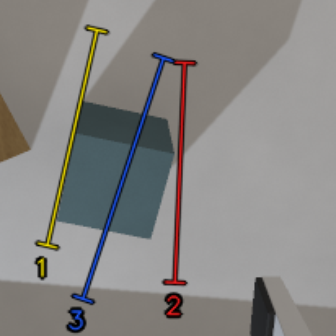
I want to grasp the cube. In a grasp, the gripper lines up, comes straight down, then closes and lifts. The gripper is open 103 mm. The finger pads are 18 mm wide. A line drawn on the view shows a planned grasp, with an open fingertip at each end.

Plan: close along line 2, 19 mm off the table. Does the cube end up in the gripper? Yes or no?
No
